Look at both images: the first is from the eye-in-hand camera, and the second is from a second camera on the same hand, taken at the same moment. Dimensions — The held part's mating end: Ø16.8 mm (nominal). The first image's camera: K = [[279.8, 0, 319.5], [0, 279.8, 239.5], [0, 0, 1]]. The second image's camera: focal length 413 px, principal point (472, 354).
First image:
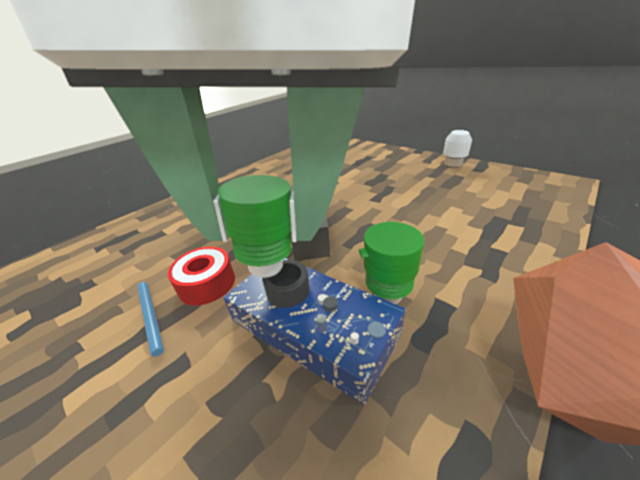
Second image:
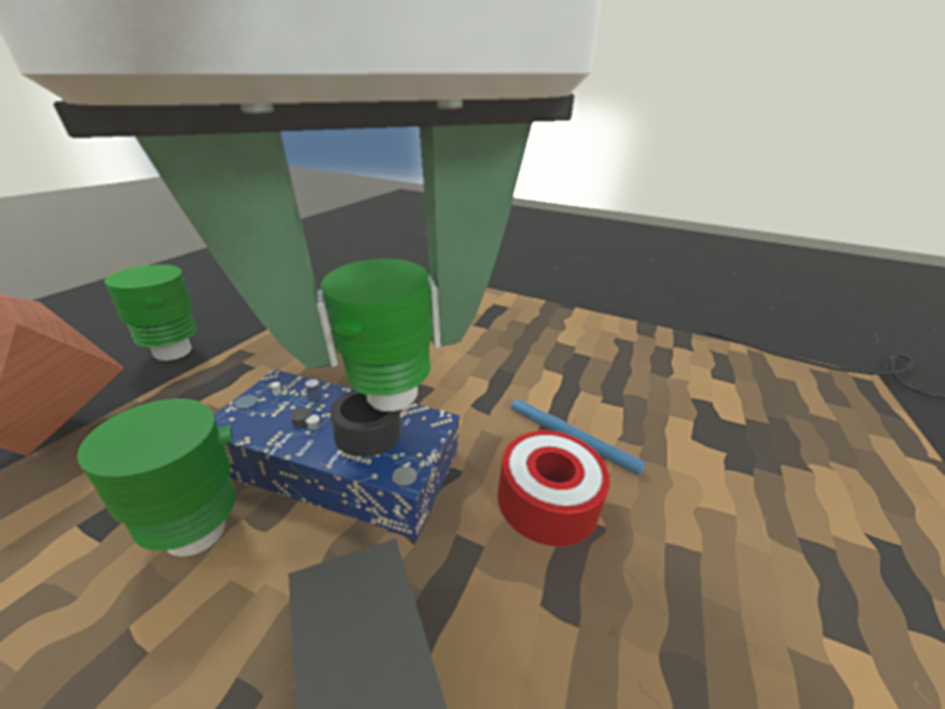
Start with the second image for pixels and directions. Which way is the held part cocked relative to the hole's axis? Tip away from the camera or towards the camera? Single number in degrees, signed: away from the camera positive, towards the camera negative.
3

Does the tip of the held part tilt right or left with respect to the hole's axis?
right

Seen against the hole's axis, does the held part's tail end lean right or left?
left

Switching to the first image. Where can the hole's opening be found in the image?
(284, 274)

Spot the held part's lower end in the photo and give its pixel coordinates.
(265, 266)

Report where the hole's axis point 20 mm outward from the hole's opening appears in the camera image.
(278, 242)

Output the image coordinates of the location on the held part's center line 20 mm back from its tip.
(261, 233)

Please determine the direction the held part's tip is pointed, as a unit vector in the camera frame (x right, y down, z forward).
[0.00, 0.83, 0.56]

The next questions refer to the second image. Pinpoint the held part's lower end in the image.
(392, 394)

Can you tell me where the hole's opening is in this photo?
(365, 406)

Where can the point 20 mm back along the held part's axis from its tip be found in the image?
(385, 346)

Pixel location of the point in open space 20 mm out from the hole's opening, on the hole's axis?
(361, 357)

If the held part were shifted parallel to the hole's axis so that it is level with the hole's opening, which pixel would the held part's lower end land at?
(393, 405)

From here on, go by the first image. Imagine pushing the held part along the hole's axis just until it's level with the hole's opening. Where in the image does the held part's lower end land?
(267, 273)
